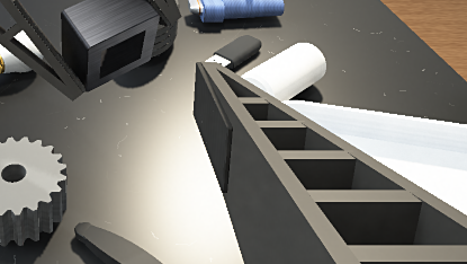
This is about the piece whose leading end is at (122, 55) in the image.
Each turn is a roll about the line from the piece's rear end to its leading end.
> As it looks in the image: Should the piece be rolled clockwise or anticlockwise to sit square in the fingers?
Anticlockwise
